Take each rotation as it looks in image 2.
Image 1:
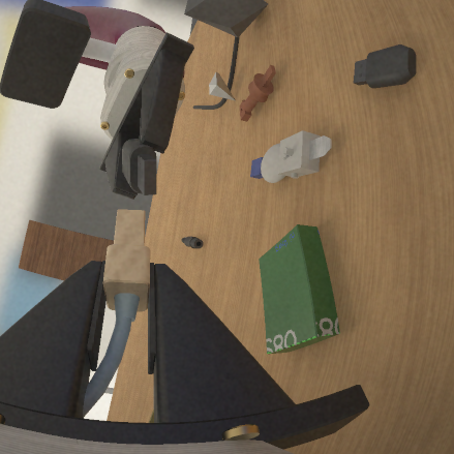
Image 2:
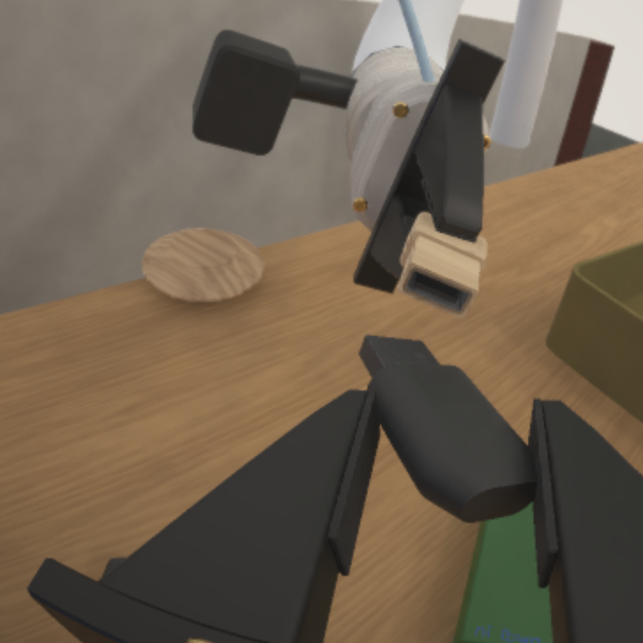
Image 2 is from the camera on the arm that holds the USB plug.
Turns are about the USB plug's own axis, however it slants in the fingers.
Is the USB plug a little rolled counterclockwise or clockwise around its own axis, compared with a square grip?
Clockwise

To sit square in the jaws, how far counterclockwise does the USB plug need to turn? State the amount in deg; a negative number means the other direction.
+22.4
